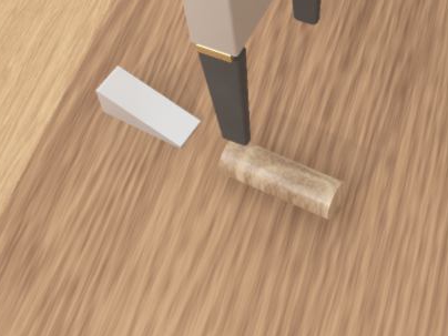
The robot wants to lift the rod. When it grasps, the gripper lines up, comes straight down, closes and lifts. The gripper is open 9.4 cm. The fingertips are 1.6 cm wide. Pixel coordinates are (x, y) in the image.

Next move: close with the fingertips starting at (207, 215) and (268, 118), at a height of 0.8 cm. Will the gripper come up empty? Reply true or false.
false
